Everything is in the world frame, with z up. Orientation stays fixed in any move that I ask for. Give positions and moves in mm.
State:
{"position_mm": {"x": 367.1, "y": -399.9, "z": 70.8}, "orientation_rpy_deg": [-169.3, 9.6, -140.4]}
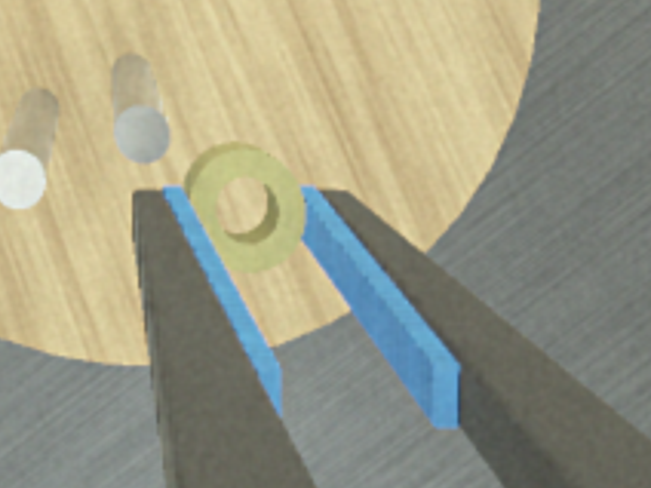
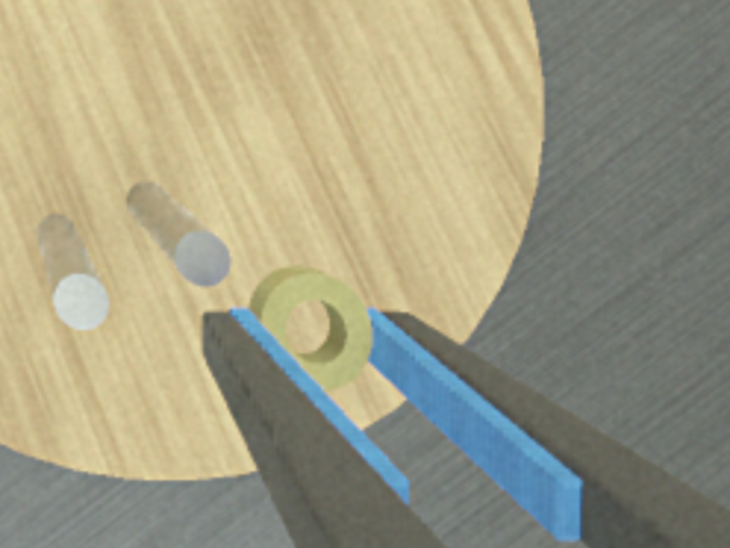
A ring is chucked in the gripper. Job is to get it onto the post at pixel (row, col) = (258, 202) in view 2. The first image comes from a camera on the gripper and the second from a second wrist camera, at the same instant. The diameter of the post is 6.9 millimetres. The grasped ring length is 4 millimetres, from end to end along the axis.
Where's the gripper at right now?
{"x": 367.1, "y": -399.9, "z": 70.8}
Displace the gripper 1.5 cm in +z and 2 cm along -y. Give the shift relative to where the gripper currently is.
{"x": 0.0, "y": -20.0, "z": 15.0}
